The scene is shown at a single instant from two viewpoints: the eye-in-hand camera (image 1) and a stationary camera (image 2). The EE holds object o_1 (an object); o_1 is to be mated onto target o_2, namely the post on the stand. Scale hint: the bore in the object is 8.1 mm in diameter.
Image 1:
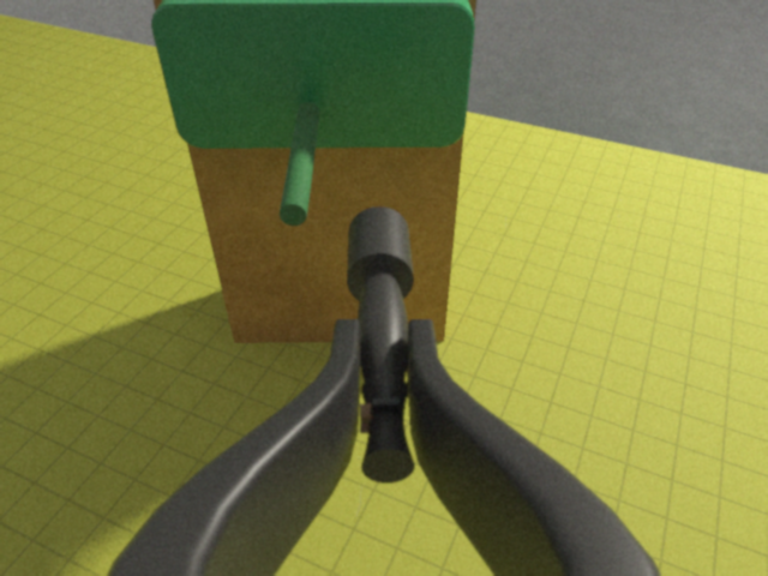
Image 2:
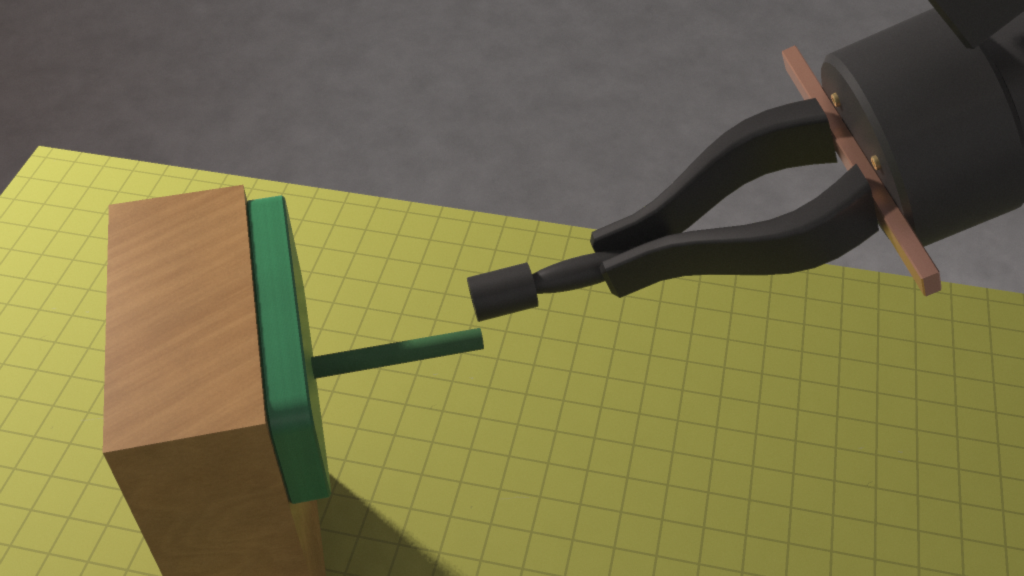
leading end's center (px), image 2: (472, 299)
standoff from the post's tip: 1.0 mm
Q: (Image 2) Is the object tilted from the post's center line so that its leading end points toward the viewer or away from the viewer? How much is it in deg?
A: 4° away
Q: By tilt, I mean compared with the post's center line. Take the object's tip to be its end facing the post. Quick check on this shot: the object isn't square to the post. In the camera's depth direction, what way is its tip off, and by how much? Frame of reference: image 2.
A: Away from the camera, 4°
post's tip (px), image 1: (292, 215)
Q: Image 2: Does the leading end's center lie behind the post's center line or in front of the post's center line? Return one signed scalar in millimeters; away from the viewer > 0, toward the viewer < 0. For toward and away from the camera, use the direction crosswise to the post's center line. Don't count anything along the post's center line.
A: 19.0
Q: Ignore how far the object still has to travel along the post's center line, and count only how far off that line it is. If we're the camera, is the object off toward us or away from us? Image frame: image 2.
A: away from us
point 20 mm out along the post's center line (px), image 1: (285, 263)
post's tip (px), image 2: (481, 338)
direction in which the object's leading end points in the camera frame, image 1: [-0.03, -0.60, 0.80]
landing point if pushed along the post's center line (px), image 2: (469, 300)
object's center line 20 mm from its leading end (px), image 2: (526, 286)
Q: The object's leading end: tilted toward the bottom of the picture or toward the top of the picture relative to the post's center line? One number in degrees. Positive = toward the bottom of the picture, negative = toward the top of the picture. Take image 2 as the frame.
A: 5
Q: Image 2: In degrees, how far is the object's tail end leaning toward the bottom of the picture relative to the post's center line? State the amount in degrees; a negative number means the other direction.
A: -5
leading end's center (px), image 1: (378, 232)
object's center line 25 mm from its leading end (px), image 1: (380, 287)
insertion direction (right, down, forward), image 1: [-0.01, -0.68, 0.73]
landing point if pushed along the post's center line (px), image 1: (378, 230)
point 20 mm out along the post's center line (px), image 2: (538, 328)
